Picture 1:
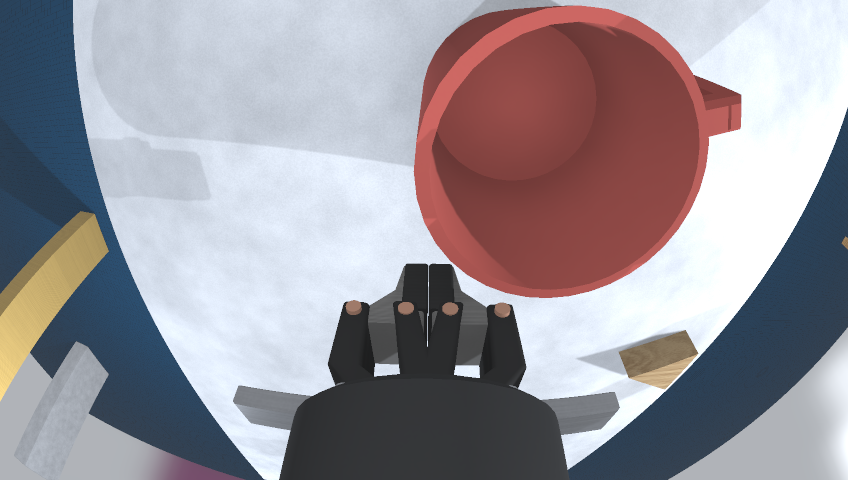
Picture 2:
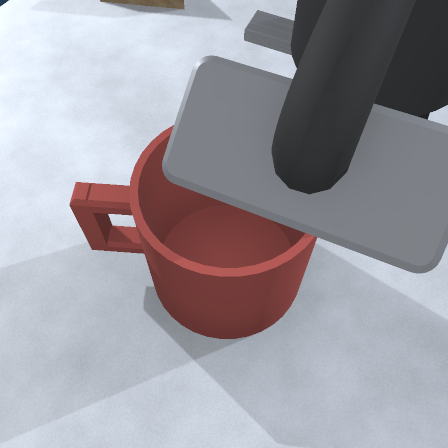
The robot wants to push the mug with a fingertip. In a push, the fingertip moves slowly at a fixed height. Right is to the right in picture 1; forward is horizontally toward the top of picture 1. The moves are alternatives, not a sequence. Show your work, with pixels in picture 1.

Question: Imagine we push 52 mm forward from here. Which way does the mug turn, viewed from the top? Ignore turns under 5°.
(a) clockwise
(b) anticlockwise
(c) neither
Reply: Center of mass: (550, 118)
Path: (428, 288) to (430, 148)
Looking along the push, its line passes 42 mm left of the center of mass.
Pushing on the left turns it clockwise.
Answer: a

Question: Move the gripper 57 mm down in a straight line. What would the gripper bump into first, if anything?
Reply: Path of the gripper's tip: (428, 288) to (429, 207)
Height above the table: 58 mm to 1 mm
After 33 mm, the body of the gripper hits the mug at (526, 296).
Answer: The mug
